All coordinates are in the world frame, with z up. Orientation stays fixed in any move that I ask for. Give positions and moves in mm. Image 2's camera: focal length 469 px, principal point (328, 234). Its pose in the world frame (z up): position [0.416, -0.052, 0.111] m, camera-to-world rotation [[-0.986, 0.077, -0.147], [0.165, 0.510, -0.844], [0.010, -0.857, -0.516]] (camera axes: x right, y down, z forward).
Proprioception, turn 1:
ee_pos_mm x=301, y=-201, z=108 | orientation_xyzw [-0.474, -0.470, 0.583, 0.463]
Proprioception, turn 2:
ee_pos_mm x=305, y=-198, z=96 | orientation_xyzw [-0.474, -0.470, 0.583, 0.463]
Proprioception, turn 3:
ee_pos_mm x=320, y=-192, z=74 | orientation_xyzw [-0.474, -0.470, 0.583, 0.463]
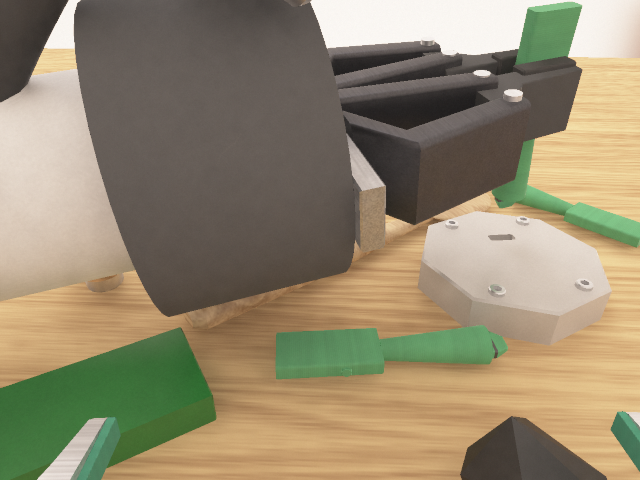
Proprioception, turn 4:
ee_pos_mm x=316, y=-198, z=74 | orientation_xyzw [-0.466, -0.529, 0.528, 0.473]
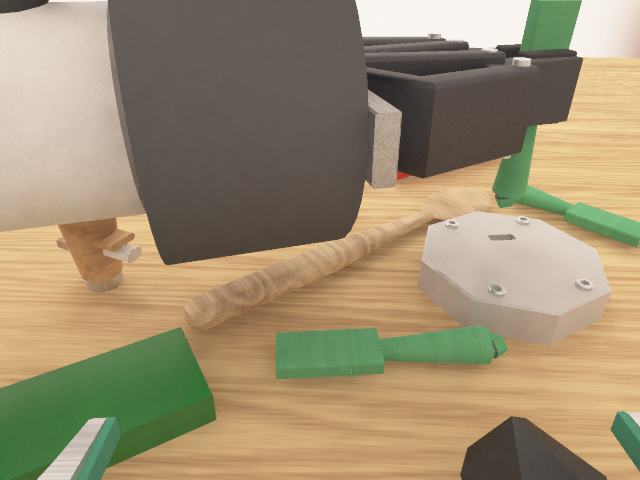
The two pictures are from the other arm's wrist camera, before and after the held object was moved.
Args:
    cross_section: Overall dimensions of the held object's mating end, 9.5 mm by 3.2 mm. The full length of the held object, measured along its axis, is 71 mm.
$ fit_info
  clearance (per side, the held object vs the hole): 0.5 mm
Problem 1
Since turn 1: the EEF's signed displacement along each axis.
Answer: x=15, y=3, z=-34
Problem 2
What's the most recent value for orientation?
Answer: [-0.466, -0.529, 0.528, 0.473]
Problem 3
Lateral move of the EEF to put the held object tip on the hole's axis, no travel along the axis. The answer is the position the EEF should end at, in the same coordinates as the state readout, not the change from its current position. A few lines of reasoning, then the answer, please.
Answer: Now at x=316, y=-198, z=74
Move by x=-2, y=0, z=0
x: 316 - 2 = 314
y: -198 + 0 = -198
z: 74 + 0 = 74
Answer: x=314, y=-198, z=74
